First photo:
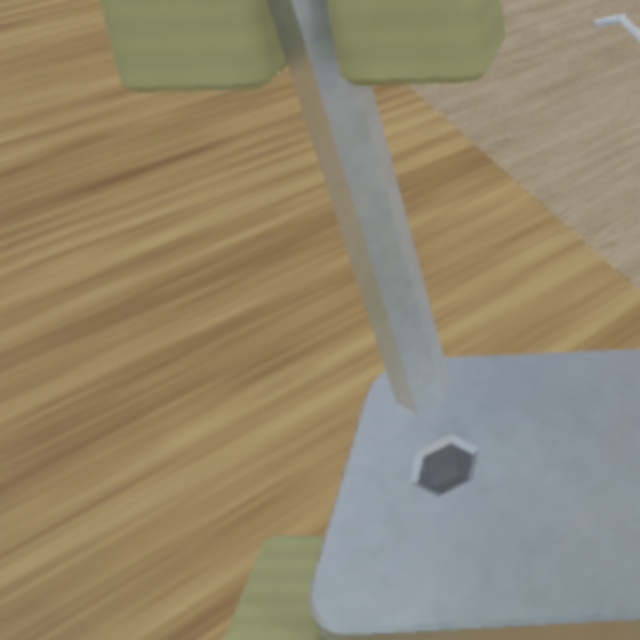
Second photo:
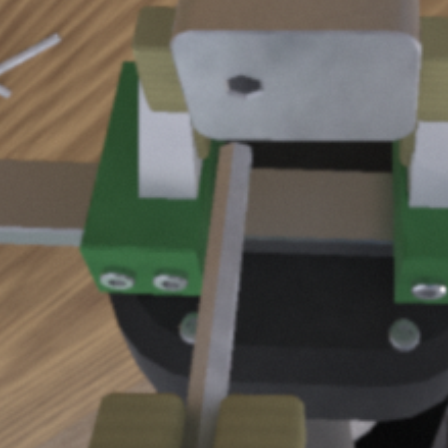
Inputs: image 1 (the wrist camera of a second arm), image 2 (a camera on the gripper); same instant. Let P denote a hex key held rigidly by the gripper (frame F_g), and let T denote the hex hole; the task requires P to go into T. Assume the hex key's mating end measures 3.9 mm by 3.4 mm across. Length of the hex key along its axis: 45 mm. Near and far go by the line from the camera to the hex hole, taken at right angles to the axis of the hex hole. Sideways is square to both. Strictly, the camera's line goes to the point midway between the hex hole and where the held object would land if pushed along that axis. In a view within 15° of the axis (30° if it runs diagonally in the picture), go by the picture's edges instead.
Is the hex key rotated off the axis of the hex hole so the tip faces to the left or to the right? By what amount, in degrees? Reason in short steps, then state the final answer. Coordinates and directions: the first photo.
Tip at (423, 392)
30 mm back along its center line: (319, 36)
If it were straight, that would be at (319, 36)
The difference has a component of 0.0 px to the right
At about 19.95 px/mm, that's 0.0 / 19.95 = 0.0 mm
Its back end leans asin(0.0 / 30) = 0° that way
Answer: 0 degrees
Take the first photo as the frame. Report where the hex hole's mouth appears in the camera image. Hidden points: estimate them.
(444, 464)
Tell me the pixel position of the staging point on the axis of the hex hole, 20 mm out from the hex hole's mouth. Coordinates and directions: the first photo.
(391, 281)
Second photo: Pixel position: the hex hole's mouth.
(243, 87)
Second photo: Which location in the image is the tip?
(236, 149)
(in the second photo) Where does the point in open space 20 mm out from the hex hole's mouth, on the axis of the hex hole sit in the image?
(225, 242)
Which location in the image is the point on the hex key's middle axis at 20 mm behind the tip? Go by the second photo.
(216, 324)
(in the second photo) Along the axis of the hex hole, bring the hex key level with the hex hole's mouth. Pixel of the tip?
(243, 87)
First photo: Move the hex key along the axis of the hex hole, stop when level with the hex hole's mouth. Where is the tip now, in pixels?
(444, 464)
